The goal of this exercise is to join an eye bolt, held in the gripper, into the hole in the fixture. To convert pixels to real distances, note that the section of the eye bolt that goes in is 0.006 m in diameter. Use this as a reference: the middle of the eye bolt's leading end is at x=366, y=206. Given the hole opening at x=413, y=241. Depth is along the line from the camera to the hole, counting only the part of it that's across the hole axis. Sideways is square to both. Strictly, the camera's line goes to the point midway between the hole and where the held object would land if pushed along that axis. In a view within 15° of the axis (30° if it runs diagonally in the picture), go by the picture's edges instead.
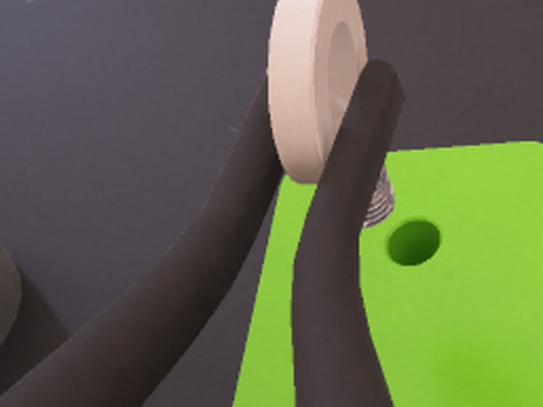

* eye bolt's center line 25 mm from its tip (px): x=311, y=45
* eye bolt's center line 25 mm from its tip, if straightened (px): x=284, y=57
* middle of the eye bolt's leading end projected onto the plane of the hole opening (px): x=412, y=289
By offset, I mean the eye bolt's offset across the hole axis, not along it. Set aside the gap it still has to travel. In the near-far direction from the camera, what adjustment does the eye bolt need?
Move it farther from the camera.
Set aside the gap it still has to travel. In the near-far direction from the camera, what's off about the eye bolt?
It's too near the camera.
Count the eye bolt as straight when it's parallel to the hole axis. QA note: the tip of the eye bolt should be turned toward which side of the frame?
Right
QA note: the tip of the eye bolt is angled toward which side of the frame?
Left
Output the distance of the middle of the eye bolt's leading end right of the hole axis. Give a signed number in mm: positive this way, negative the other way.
-3
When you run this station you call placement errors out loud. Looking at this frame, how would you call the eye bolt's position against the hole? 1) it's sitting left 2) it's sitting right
1
